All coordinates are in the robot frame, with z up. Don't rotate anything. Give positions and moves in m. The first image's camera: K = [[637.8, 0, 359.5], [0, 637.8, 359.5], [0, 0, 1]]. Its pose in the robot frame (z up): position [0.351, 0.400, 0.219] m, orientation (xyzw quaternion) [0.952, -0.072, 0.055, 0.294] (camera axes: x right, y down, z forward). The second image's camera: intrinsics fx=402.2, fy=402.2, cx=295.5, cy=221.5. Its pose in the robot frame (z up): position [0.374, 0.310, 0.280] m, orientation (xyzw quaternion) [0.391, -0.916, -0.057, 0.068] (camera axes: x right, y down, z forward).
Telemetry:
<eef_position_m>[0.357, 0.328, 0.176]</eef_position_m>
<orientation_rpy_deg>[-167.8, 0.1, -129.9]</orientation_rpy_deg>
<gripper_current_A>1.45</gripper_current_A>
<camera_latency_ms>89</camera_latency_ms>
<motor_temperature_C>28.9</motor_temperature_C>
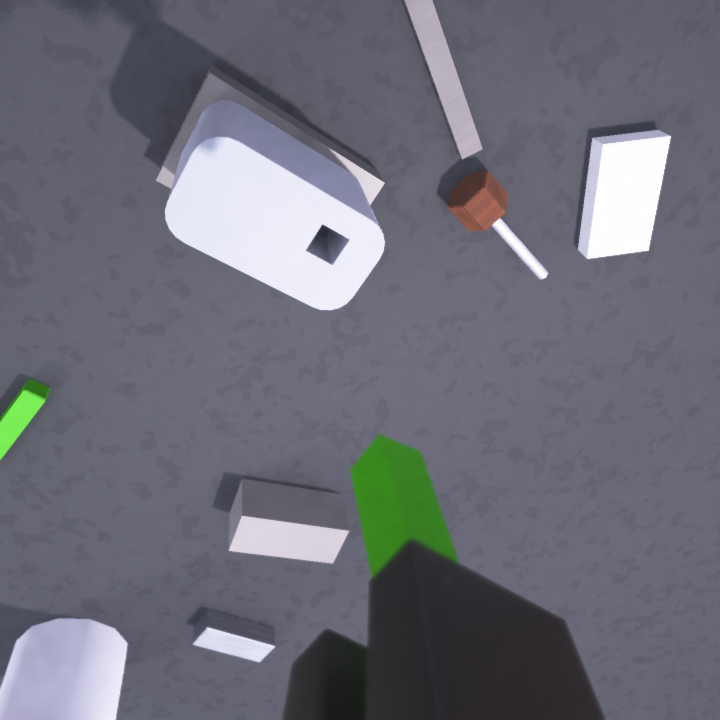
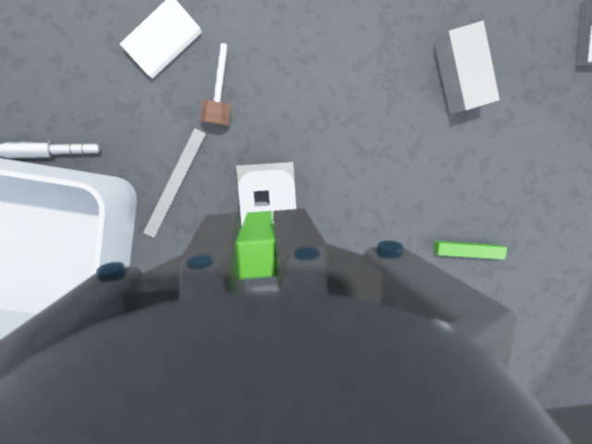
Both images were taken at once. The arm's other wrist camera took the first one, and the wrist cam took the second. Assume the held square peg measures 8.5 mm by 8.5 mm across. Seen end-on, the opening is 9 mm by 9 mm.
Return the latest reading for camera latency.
89 ms
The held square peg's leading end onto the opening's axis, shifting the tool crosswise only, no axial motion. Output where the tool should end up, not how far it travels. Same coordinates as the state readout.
[0.357, 0.328, 0.176]
